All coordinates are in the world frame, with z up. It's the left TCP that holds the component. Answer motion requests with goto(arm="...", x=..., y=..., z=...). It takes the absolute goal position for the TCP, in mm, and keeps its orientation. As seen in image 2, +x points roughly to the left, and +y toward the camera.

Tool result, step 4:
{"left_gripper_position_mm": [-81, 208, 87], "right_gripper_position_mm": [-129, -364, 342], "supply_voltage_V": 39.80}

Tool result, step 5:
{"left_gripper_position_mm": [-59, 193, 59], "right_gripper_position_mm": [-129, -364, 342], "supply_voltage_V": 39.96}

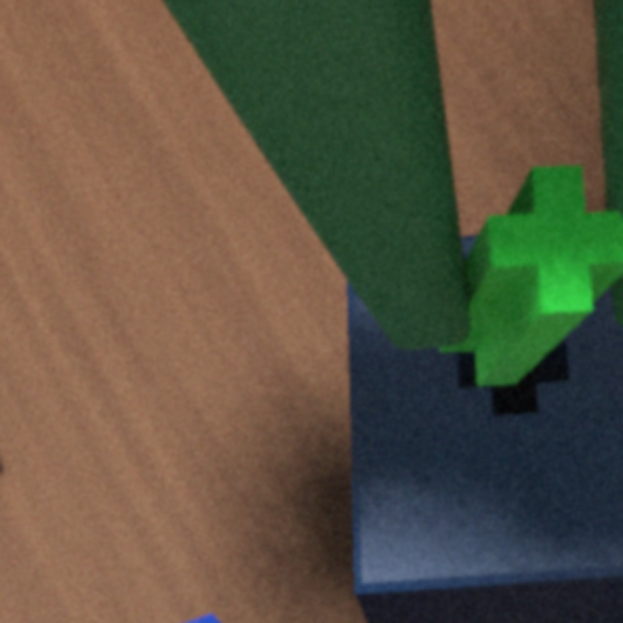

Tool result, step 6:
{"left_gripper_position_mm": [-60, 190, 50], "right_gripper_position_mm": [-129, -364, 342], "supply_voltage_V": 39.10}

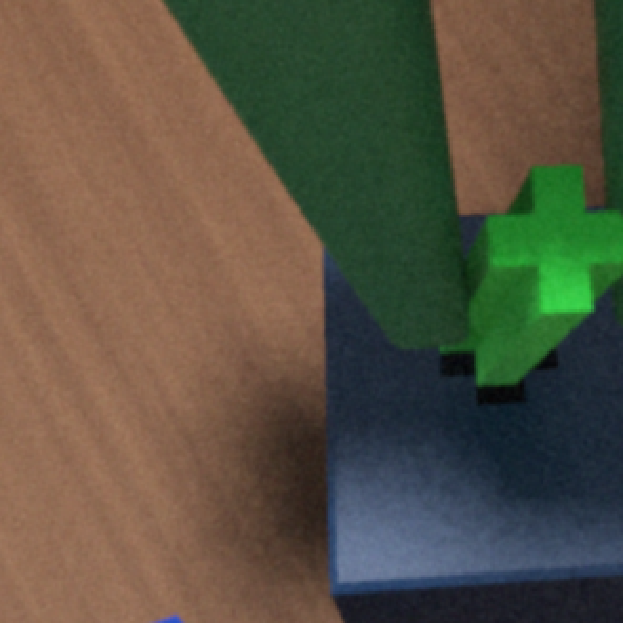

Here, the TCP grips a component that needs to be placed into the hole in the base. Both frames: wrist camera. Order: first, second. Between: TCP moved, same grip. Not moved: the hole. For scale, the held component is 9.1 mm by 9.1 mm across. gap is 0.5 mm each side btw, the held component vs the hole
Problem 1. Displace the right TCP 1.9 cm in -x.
goto(arm="right", x=-148, y=-364, z=342)
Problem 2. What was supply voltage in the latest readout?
39.10 V
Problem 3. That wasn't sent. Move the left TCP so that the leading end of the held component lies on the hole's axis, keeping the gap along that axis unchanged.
goto(arm="left", x=-60, y=190, z=50)
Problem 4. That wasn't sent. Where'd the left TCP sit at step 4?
[-81, 208, 87]
